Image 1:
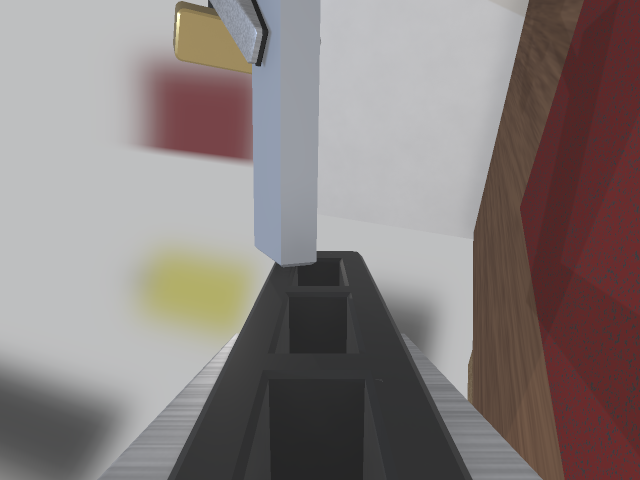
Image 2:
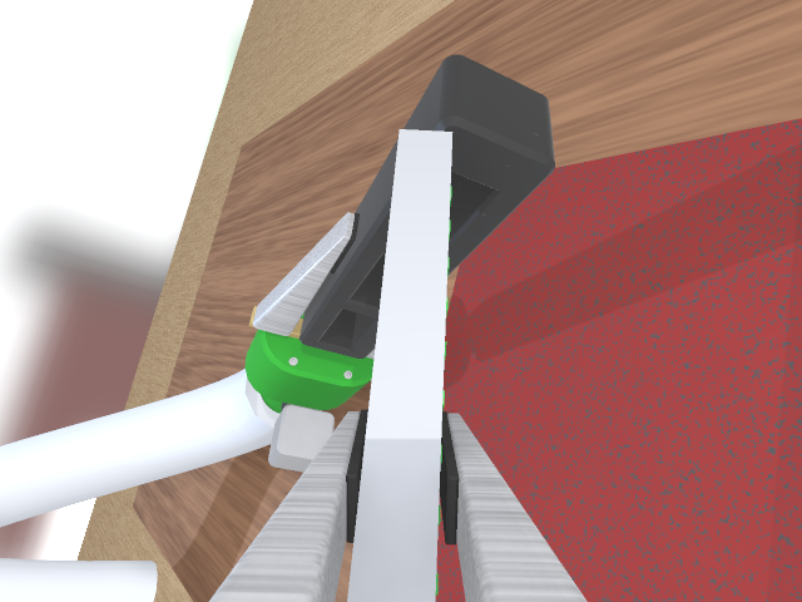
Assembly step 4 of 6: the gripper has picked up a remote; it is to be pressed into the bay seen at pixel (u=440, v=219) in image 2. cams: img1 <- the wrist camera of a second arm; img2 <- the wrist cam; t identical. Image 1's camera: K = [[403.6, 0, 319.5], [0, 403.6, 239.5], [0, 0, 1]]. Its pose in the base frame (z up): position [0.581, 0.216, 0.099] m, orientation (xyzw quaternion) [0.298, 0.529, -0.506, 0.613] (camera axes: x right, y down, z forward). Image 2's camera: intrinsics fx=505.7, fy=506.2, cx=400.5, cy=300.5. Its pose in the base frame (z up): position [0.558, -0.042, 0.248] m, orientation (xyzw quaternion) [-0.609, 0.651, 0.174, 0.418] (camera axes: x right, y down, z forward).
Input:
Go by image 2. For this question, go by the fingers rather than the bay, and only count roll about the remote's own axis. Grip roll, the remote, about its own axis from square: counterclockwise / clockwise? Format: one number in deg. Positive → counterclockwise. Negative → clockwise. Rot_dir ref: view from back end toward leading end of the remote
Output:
0

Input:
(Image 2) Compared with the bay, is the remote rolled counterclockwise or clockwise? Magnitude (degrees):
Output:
Counterclockwise, 24°

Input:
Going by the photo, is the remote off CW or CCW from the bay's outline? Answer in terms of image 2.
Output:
It's off 24° CCW.

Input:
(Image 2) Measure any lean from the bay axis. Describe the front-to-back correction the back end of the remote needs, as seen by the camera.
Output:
Leaning toward the camera

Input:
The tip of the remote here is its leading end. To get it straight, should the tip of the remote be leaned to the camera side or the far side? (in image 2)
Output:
Lean it 2° to the far side.

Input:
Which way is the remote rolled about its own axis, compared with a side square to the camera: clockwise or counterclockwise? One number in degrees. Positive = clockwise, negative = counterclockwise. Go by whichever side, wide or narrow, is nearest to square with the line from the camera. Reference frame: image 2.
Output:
-1

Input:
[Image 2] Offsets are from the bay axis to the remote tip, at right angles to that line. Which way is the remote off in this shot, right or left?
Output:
It's off to the left.

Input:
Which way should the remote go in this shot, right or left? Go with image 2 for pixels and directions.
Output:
It should go right.

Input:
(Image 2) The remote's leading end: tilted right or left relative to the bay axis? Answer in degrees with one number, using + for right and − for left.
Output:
0

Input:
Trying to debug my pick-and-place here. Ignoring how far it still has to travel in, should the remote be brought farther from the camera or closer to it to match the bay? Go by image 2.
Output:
Farther
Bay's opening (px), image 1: (318, 270)
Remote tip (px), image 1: (282, 256)
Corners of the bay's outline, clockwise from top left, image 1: (297, 258), (339, 258), (345, 284), (290, 284)
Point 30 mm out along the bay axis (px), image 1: (318, 193)
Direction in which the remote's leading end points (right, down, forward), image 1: [-0.02, 0.98, 0.19]
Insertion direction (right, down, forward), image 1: [0.00, 0.99, 0.17]
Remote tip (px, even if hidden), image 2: (423, 174)
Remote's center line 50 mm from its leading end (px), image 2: (413, 313)
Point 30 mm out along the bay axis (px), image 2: (436, 290)
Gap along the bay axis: 2 mm
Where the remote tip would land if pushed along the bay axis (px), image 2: (424, 170)
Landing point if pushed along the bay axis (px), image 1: (282, 260)
